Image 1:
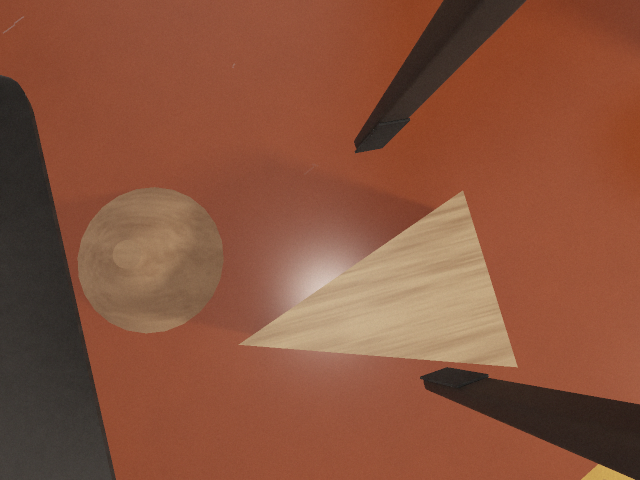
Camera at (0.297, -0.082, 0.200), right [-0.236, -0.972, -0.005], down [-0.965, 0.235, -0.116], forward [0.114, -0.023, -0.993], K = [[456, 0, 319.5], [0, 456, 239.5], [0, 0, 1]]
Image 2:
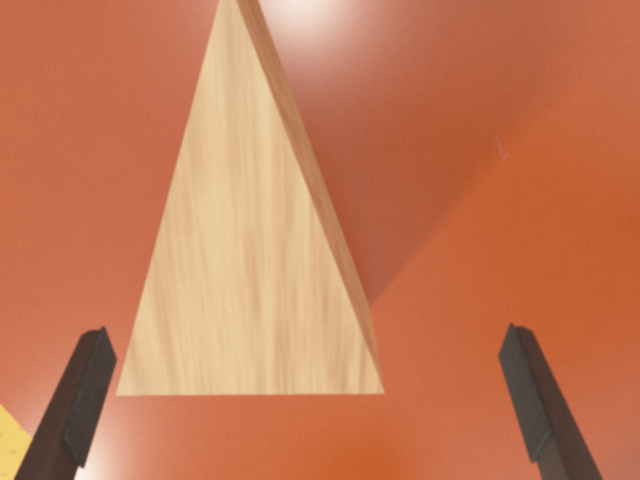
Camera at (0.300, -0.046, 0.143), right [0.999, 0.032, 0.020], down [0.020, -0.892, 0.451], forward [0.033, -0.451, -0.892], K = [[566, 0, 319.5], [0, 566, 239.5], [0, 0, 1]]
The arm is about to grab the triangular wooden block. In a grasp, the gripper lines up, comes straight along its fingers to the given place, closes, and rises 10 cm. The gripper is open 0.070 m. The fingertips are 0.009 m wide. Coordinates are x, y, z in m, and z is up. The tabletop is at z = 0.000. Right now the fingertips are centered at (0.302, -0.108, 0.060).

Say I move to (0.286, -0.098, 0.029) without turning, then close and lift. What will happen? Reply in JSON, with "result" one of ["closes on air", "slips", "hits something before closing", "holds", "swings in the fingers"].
{"result": "holds"}

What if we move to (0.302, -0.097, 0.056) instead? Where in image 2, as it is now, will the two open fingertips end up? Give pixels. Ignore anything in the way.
(111, 274) and (506, 272)

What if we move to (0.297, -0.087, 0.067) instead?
(49, 258) and (511, 255)
